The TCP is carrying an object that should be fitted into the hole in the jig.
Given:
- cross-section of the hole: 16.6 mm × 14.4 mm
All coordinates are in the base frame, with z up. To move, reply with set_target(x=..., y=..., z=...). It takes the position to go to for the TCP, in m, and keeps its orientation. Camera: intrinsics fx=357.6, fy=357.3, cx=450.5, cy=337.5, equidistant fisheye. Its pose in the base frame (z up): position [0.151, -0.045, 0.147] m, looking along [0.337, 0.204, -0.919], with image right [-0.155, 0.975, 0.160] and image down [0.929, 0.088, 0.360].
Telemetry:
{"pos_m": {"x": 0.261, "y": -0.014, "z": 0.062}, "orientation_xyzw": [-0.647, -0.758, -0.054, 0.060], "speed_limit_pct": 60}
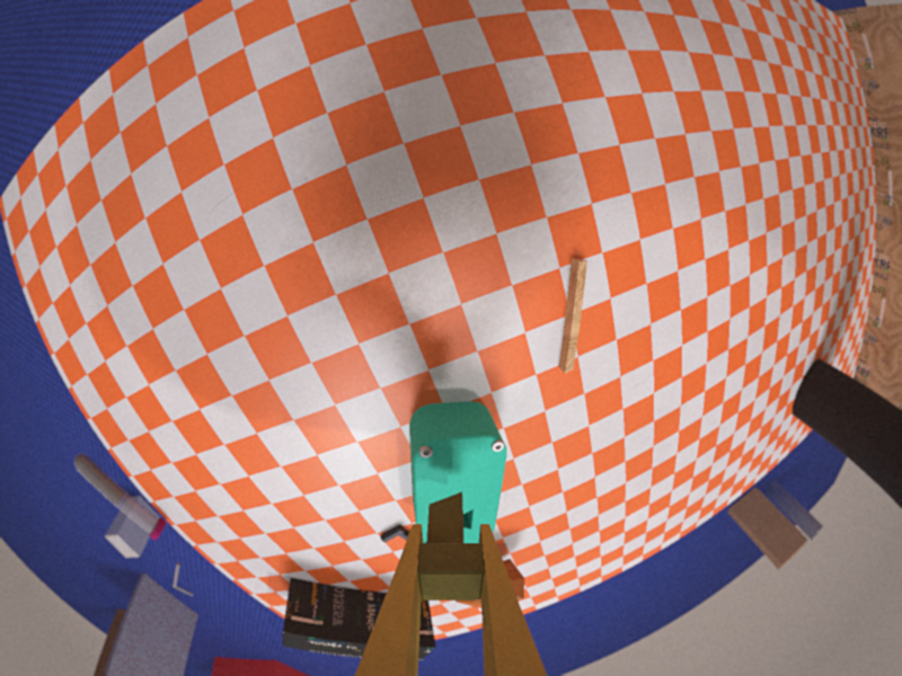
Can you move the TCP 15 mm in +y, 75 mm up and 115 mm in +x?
set_target(x=0.376, y=0.001, z=0.137)

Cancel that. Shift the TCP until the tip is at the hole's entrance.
set_target(x=0.291, y=0.000, z=0.047)
